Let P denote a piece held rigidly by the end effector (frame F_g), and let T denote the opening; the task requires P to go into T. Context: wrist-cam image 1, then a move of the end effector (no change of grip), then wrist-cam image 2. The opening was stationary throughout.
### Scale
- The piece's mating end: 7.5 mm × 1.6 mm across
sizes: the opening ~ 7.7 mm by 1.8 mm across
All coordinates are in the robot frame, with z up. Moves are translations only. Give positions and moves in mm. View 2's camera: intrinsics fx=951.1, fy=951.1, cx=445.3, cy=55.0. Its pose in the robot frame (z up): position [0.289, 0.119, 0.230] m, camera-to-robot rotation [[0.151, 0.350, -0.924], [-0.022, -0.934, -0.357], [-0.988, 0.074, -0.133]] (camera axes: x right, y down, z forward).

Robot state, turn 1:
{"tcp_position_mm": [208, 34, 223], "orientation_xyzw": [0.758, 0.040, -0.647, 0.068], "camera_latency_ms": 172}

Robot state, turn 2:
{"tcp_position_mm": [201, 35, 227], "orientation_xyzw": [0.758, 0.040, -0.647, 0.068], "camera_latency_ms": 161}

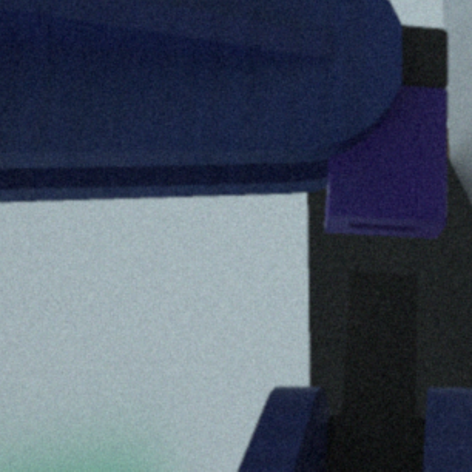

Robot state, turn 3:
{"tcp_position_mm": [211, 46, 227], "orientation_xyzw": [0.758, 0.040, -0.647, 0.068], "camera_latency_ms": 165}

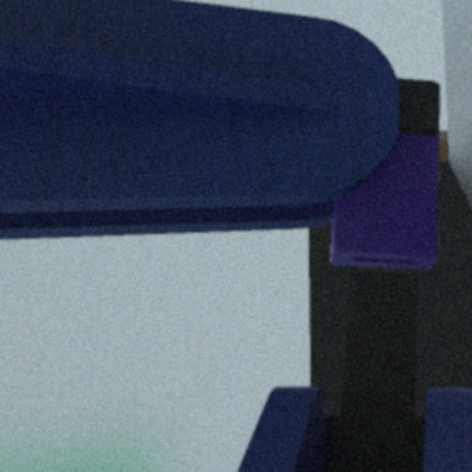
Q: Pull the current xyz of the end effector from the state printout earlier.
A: [211, 46, 227]

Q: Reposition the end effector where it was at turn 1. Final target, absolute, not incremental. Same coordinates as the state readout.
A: [208, 34, 223]

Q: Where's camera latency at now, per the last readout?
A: 165 ms
